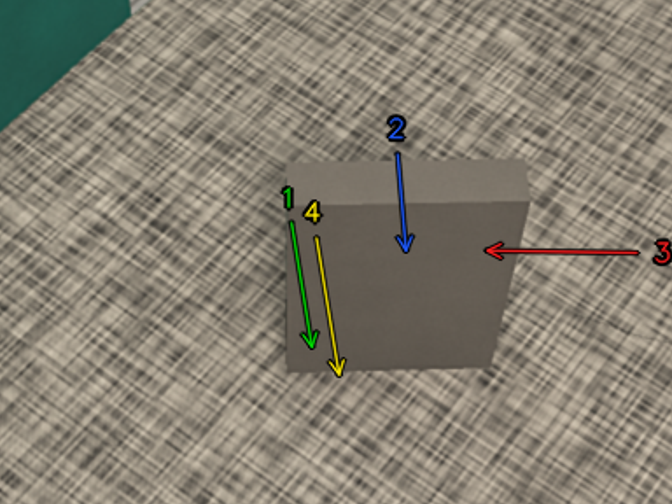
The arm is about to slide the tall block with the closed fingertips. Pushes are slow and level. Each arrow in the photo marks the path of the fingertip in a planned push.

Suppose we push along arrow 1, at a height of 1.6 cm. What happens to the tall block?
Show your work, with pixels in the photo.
The push goes from (291, 222) to (311, 347).
In the photo, it goes mostly down.
The center of mass is at (396, 273). Projected to the push's height, it's at (390, 322).
The push's line passes left of the center of mass.
Pushing down, left of the center of mass, turns it counterclockwise.
Answer: It slides, and turns counterclockwise by about 30° (seen from above).
